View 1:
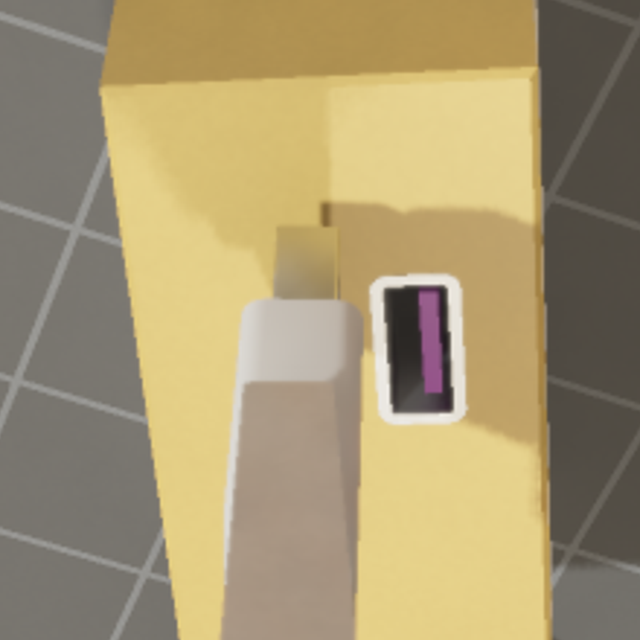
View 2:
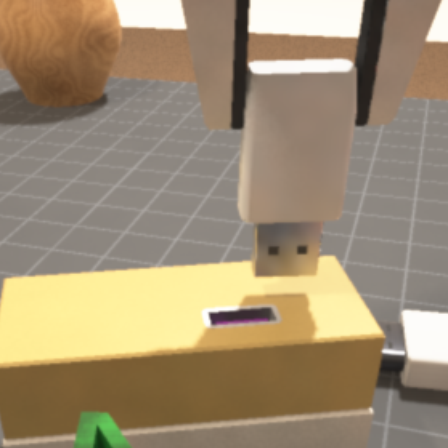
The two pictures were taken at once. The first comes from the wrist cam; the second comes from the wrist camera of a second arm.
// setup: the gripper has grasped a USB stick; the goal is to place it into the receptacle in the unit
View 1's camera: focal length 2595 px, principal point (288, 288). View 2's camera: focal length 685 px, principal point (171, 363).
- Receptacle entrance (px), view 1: (418, 350)
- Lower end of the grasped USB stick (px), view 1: (308, 292)
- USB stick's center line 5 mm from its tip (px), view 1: (305, 335)
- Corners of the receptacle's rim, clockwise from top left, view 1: (382, 286), (447, 283), (454, 412), (391, 415)
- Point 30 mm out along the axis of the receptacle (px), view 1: (418, 636)
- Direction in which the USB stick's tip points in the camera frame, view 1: [0.04, -0.60, 0.80]
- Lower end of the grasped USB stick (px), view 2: (283, 271)
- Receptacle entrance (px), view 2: (241, 316)
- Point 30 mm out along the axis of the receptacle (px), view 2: (249, 158)
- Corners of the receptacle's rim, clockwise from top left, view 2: (206, 311), (271, 307), (277, 320), (210, 325)
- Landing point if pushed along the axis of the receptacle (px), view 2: (281, 292)
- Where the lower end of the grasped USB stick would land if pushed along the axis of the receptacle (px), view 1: (310, 254)
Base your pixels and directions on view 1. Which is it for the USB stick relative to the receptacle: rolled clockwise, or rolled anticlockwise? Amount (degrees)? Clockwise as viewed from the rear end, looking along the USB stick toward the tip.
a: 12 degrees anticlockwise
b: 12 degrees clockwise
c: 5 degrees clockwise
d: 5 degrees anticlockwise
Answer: c
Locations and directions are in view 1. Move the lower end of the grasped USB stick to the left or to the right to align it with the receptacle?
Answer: Right
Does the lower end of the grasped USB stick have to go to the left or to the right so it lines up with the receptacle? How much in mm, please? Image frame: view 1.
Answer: Right, 8.2 mm
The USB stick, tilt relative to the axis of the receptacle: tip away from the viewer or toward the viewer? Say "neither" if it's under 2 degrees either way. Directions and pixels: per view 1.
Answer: neither
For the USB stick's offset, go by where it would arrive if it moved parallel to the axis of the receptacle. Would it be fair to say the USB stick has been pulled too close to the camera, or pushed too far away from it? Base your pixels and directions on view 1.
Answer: pulled
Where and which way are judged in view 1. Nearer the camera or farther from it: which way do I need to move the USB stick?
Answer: Farther from it.
